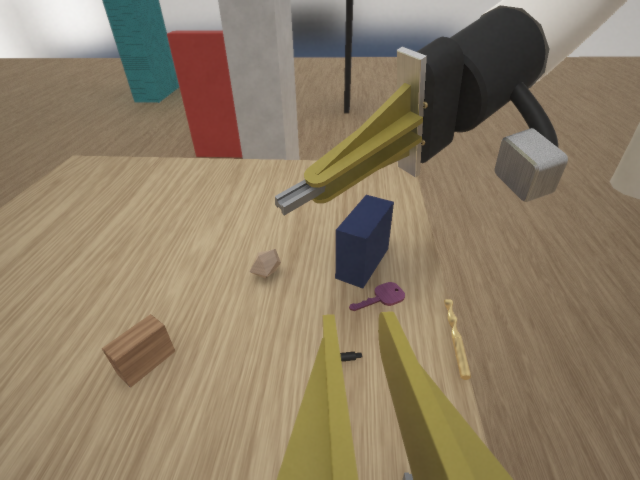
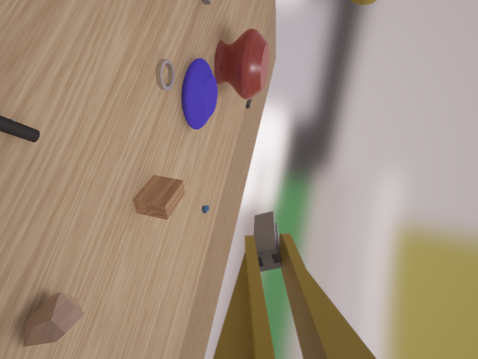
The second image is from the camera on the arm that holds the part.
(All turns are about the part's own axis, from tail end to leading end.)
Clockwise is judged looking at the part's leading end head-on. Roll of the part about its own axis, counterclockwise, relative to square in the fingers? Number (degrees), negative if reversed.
-15
